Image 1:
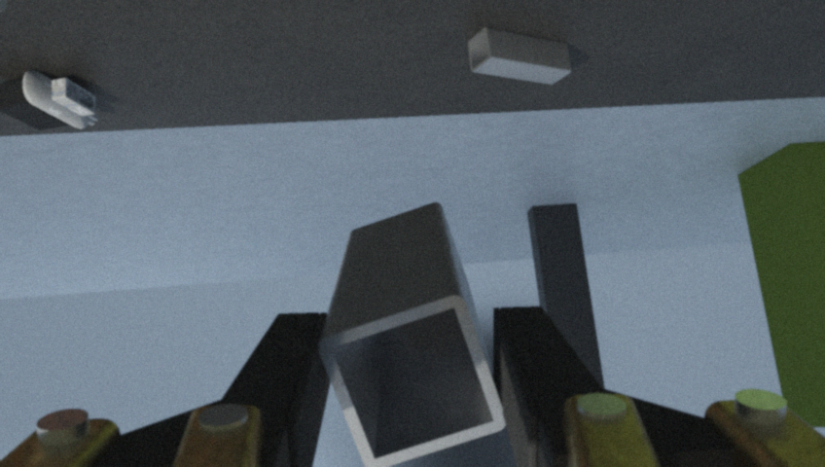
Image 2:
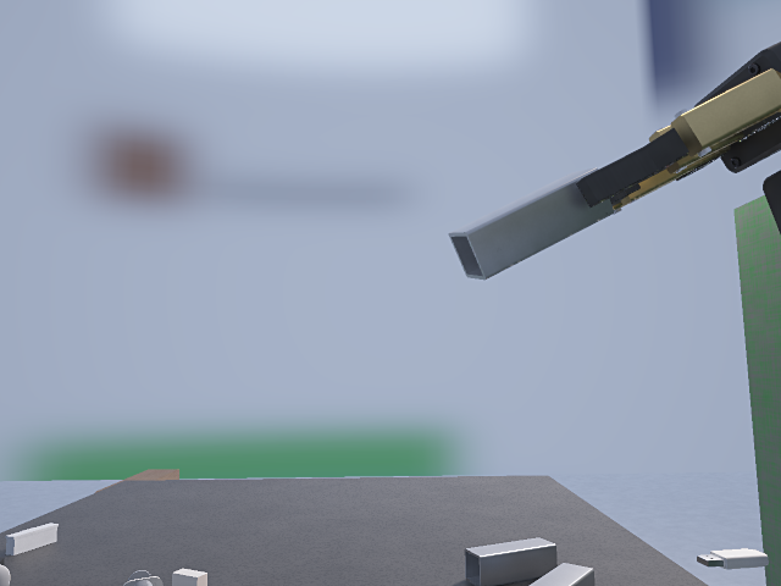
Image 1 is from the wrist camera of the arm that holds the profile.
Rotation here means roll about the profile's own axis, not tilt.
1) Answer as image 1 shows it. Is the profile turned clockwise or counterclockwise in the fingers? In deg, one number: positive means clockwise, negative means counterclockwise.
-17.6

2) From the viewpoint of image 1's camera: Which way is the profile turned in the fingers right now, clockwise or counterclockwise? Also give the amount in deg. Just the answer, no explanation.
Counterclockwise, 17.6°
